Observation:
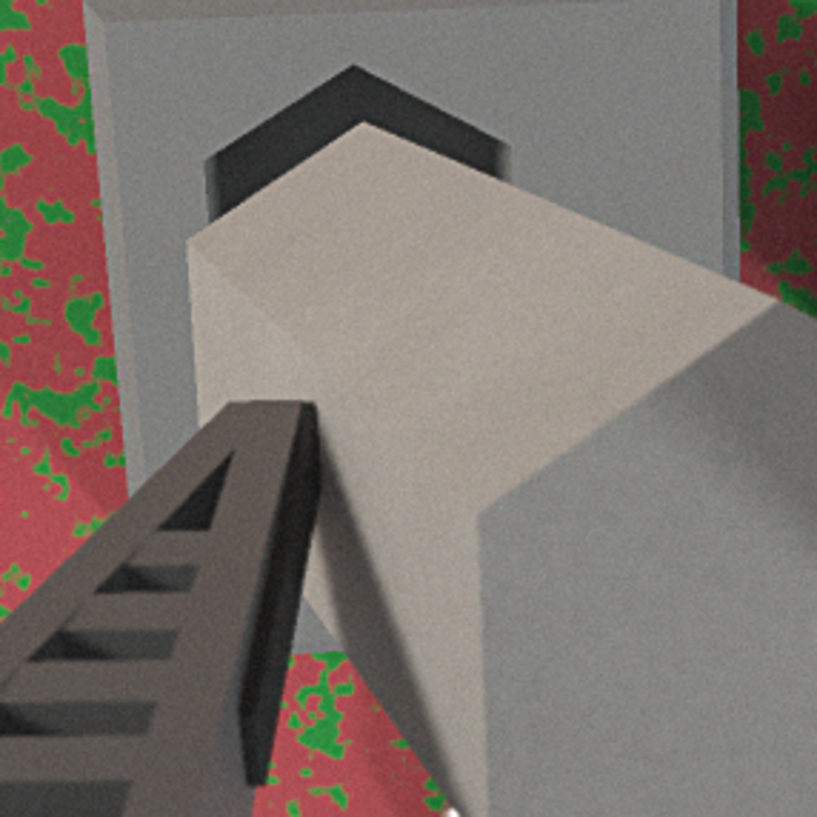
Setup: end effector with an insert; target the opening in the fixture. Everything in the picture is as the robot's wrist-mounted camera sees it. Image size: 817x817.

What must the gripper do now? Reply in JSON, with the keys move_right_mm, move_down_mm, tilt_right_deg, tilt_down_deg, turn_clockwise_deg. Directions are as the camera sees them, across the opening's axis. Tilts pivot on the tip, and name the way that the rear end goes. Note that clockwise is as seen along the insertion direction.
{"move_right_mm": 0.0, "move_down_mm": 0.1, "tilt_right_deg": -12, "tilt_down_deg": 2, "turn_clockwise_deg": -1}

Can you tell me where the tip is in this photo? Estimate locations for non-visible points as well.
(373, 330)

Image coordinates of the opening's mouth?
(363, 240)

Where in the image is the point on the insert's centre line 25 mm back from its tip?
(461, 399)

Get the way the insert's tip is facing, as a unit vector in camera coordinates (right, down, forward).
[-0.32, -0.24, 0.92]

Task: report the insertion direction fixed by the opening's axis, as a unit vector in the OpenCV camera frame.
[-0.11, -0.28, 0.95]

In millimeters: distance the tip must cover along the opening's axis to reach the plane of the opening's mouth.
Hard to tell when looking along the axis: about 29 to 51 mm. A side view would settle it.

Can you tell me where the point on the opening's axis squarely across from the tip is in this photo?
(373, 331)

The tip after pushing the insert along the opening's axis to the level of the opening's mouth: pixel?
(363, 239)
